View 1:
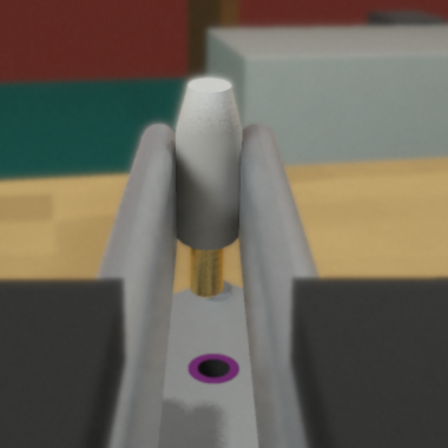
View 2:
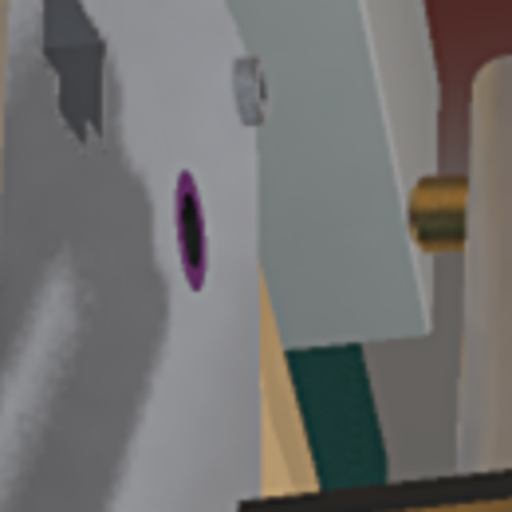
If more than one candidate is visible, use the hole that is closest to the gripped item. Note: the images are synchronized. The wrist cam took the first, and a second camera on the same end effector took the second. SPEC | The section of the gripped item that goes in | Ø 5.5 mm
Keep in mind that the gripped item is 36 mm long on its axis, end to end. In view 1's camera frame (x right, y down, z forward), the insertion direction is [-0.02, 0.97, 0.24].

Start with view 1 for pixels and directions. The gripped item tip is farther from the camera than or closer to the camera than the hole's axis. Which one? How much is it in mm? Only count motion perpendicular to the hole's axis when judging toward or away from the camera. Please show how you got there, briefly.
View 1: leading end at (206, 291), hole at (213, 368)
View 2: leading end at (413, 215), hole at (191, 230)
Let g be the gap along the axis, d the offset away from view 1's camera, and s the offset to the right in view 1
s ≈ -1.4 mm
In view 1 it looks 11.9 mm out along the axis: 0.83 g + 0.55 d = 11.9
In view 2 it looks 0.6 mm across the axis (down is positive): -0.45 d + 0.9 s = 0.6
Solving: g = 17.1 mm, d = -4.1 mm
So: closer, 4.1 mm

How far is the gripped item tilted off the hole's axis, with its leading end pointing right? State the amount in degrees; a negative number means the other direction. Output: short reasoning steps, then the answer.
Leading end at (206, 291)
30 mm back along its center line: (209, 122)
If it were straight, that would be at (208, 114)
The difference has a component of 1.0 px right
At about 6.59 px/mm, that's 1.0 / 6.59 = 0.2 mm
Its back end leans asin(0.2 / 30) = 0° that way
So: 0

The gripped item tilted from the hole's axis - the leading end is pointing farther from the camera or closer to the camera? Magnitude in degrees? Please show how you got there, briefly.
Leading end at (206, 291)
30 mm back along its center line: (209, 122)
If it were straight, that would be at (208, 114)
The difference has a component of 6.8 px closer to the camera
At about 1.7 px/mm, that's 6.8 / 1.7 = 4.0 mm
Its back end leans asin(4.0 / 30) = 8° that way, so its leading end points farther from the camera
So: farther, 8°

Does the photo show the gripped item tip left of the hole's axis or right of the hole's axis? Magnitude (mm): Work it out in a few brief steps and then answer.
Leading end at (206, 291), hole at (213, 368)
Gap along the axis ≈ 17.0 mm
Pushed straight in, it lands at (205, 382)
Its miss has a component of 8.1 px left
Scale that way ≈ 5.81 px/mm
Offset = 8.1 / 5.81 = 1.4 mm
So: left, 1.4 mm
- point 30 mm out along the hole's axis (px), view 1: (215, 207)
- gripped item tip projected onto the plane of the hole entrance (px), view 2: (178, 240)
